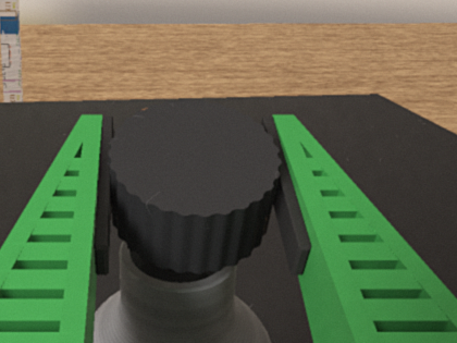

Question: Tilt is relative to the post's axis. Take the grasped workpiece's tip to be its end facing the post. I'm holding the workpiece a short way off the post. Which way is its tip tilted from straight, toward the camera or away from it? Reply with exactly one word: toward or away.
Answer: away
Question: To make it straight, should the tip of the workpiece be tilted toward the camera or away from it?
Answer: The tip should be tilted 15° toward the camera.
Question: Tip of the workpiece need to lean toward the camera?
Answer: Yes
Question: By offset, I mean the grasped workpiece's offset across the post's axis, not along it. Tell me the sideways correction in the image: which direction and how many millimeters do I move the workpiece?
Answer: Left, 1.9 mm
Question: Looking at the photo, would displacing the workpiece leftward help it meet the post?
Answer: Yes
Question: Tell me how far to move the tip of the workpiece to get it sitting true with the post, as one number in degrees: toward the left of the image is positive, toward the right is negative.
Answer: -2°
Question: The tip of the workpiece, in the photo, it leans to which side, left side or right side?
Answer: left
